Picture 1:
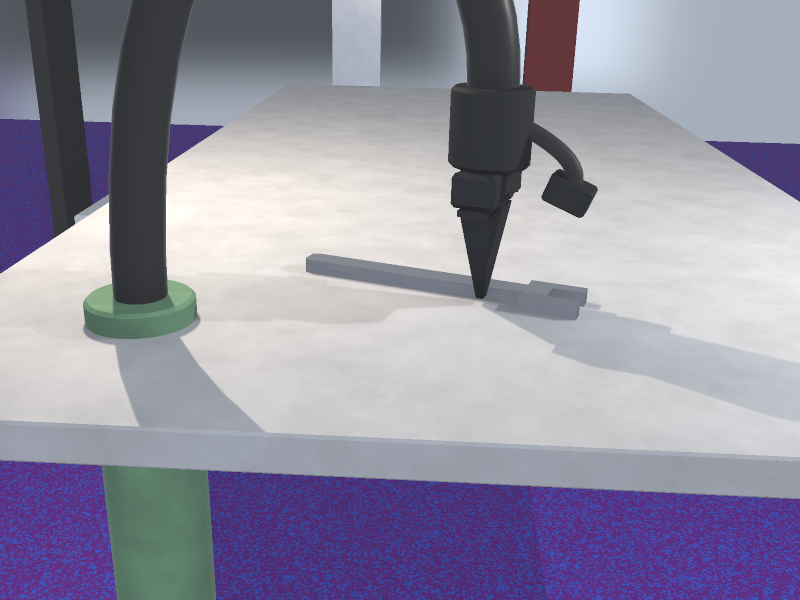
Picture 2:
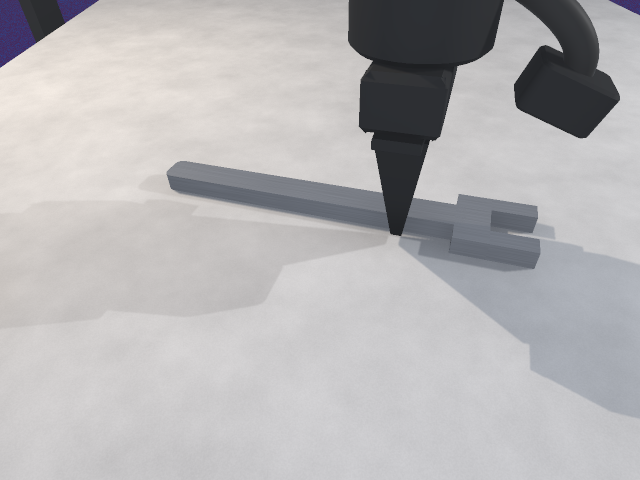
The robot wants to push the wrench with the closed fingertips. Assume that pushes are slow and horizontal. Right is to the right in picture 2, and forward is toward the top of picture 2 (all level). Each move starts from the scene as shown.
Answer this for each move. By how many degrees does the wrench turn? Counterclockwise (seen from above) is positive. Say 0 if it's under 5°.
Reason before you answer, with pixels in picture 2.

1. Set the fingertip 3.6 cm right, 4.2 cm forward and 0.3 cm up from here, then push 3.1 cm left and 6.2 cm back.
Center of mass: [352, 204]
Path: [439, 190] to [408, 248]
Looking along the push, its line passes 5.1 cm left of the center of mass.
Pushing on the left turns it clockwise.
Answer: -21

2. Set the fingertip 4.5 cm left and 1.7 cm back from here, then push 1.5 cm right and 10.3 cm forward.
Center of mass: [352, 204]
Path: [329, 250] to [345, 164]
Looking along the push, its line passes 1.1 cm left of the center of mass.
Pushing on the left turns it clockwise.
Answer: -23

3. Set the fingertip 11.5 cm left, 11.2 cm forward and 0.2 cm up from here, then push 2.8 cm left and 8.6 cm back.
Center of mass: [352, 204]
Path: [244, 148] to [189, 209]
Looking along the push, its line passes 10.9 cm right of the center of mass.
Pushing on the right turns it counterclockwise.
Answer: 19

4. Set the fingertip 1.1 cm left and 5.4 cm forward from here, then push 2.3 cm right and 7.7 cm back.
Center of mass: [352, 204]
Path: [373, 186] to [421, 254]
Looking along the push, its line passes 2.3 cm left of the center of mass.
Pushing on the left turns it clockwise.
Answer: -19

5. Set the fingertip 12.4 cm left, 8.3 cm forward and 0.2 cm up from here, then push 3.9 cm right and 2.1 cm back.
Center of mass: [352, 204]
Path: [229, 166] to [275, 179]
Looking along the push, its line passes 0.1 cm left of the center of mass.
That leaves almost no lever to turn it.
Answer: 0

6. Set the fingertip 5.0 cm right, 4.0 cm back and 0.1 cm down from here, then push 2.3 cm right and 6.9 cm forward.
Center of mass: [352, 204]
Path: [490, 274] to [494, 204]
Looking along the push, its line passes 9.6 cm right of the center of mass.
Pushing on the right turns it counterclockwise.
Answer: 21
